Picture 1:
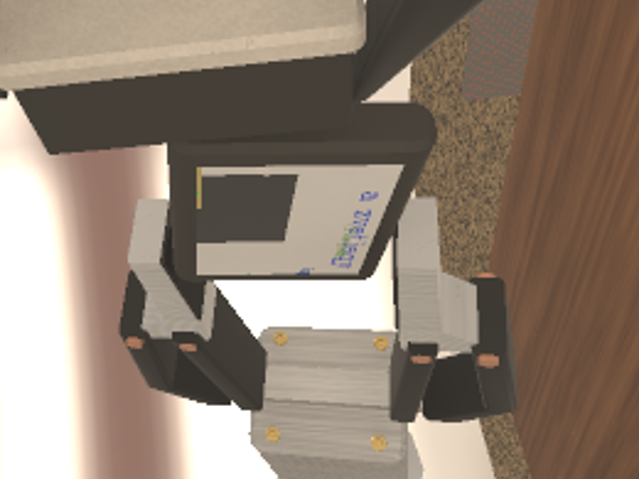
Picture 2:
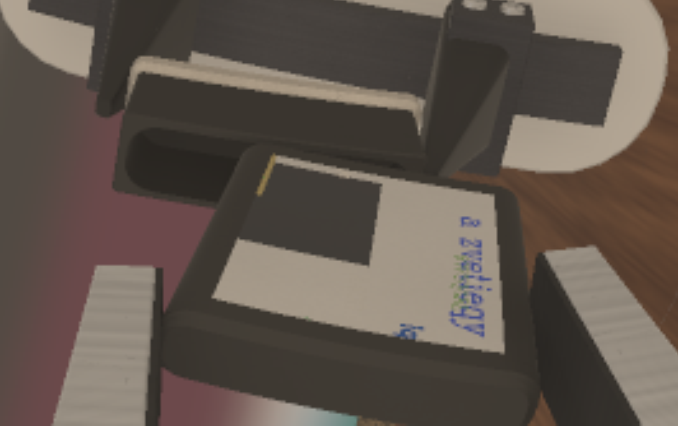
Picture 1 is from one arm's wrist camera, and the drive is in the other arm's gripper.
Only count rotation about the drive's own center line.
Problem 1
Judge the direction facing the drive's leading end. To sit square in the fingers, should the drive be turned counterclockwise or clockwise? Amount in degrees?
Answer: clockwise, 8 deg
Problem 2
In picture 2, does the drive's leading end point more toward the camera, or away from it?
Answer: away
